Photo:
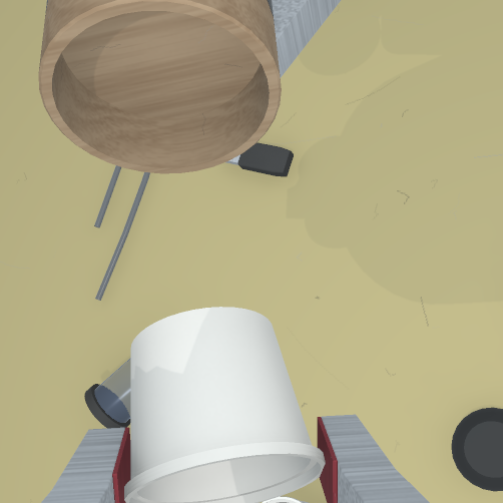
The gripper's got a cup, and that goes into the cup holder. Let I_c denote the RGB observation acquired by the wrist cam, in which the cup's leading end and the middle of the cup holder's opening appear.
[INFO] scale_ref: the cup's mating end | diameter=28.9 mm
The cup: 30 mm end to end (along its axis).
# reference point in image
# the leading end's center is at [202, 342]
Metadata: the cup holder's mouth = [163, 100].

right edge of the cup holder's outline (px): [268, 101]
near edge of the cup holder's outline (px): [158, 10]
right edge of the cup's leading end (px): [272, 332]
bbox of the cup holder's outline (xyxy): [52, 11, 268, 167]
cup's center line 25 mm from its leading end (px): [222, 462]
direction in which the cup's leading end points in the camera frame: [-0.19, -0.86, 0.46]
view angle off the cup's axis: 65°
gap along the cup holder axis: 20.1 mm
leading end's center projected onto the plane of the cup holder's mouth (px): [200, 257]
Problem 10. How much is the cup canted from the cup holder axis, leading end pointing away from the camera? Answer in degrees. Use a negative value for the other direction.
1
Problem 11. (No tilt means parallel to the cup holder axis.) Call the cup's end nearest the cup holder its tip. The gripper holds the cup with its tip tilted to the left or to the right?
The tip is tilted to the left.
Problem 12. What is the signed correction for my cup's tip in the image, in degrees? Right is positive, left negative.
7°
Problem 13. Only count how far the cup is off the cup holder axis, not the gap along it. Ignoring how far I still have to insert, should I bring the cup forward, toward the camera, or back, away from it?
I should bring it forward.
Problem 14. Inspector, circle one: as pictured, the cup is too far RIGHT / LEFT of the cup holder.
Right
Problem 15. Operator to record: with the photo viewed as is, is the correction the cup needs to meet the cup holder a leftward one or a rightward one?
Leftward
